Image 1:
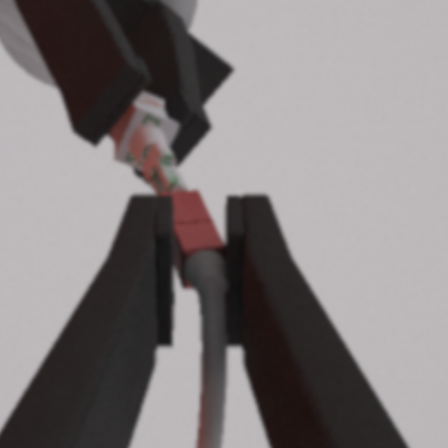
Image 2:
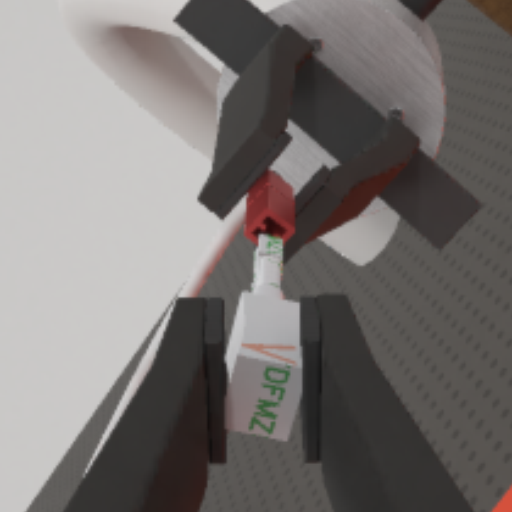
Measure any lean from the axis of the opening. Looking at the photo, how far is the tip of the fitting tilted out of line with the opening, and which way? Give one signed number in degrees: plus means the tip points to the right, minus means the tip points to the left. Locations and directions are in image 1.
2°
